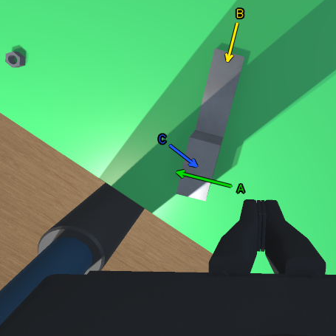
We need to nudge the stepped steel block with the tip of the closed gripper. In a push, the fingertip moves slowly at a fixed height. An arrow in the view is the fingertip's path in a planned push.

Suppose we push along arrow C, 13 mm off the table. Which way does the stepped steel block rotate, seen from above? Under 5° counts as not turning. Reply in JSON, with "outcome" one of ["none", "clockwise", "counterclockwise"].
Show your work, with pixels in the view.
The push goes from (170, 145) to (196, 165).
In the view, it goes mostly right.
The center of mass is at (205, 145).
The push's line passes below the center of mass.
Pushing right, below the center of mass, turns it counterclockwise.
Answer: {"outcome": "counterclockwise"}
